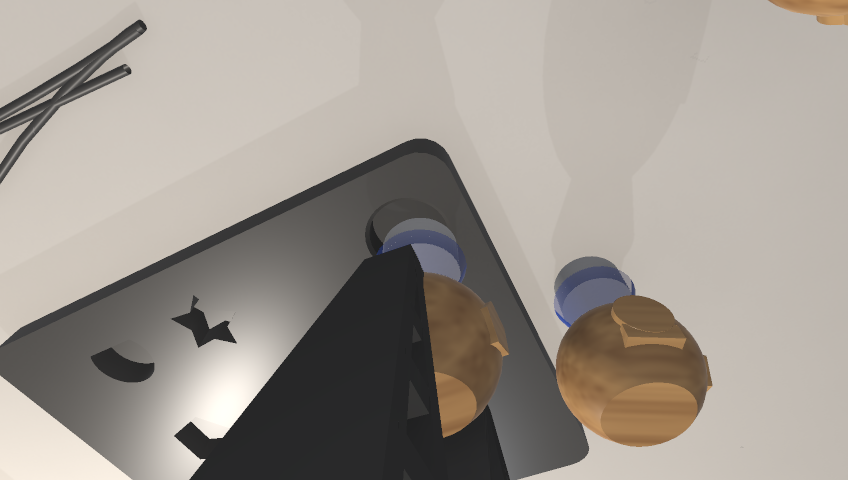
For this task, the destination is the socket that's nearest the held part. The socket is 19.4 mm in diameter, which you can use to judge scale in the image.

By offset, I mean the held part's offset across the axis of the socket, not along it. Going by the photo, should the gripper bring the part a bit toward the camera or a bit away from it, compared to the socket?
A bit toward the camera, 2.1 mm.

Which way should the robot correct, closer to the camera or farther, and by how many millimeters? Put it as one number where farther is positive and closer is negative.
-2.1 mm

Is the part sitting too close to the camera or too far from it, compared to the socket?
Too far

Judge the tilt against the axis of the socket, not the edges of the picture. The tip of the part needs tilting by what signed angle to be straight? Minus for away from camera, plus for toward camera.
-5°

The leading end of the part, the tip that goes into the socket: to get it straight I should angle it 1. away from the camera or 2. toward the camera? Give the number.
1

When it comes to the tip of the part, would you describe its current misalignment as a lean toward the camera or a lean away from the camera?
Toward

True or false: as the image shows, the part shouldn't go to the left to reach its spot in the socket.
False

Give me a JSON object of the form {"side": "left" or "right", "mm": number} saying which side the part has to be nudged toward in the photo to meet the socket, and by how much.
{"side": "left", "mm": 3.0}

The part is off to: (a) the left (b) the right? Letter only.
b
